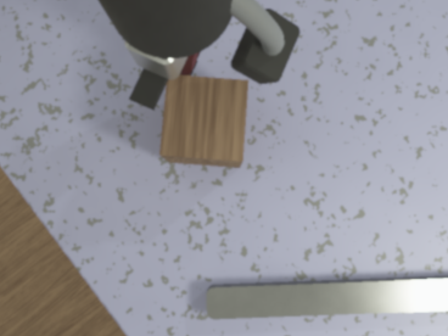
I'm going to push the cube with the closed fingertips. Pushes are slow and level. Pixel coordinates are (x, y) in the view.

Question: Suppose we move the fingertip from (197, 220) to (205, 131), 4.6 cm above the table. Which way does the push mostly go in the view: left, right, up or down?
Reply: up

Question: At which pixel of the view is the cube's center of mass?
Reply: (206, 124)

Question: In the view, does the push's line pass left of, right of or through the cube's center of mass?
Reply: Through it

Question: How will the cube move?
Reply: It slides along with almost no turn.
